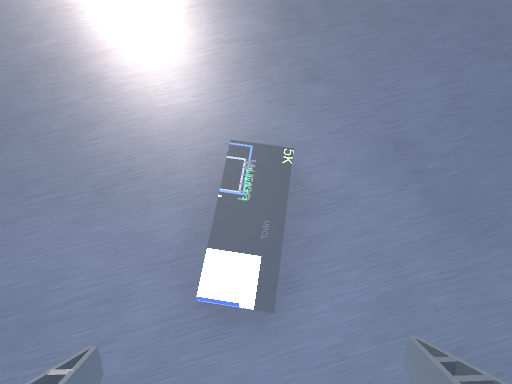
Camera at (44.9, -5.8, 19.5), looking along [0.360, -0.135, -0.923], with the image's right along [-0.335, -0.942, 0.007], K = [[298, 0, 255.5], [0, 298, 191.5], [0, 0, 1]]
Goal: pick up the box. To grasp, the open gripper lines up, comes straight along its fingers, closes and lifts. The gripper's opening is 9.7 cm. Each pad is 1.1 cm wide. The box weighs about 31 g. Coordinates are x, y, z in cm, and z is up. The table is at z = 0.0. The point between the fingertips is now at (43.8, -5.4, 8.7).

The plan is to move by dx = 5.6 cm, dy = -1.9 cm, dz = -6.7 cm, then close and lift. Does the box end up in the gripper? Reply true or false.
true

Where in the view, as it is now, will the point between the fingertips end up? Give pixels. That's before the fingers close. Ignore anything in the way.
(253, 230)

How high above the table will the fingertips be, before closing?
2.1 cm

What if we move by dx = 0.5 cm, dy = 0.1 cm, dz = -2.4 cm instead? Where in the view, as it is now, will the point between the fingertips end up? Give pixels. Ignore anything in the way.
(248, 336)
